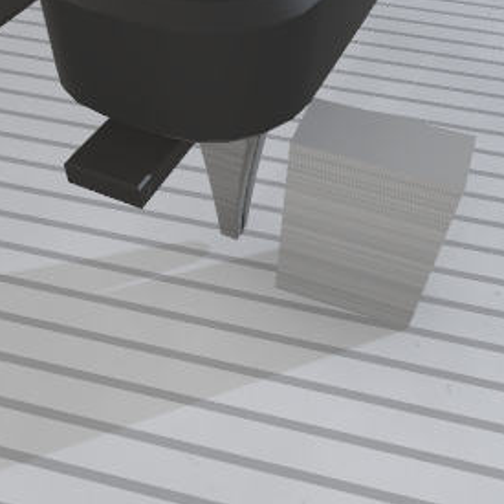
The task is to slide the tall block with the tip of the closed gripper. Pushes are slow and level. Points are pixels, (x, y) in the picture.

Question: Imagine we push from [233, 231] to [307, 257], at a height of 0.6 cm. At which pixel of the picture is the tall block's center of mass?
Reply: [363, 221]

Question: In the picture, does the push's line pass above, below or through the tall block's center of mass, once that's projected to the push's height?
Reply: Through it

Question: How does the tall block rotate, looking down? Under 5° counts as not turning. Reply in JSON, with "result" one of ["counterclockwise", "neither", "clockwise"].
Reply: {"result": "neither"}
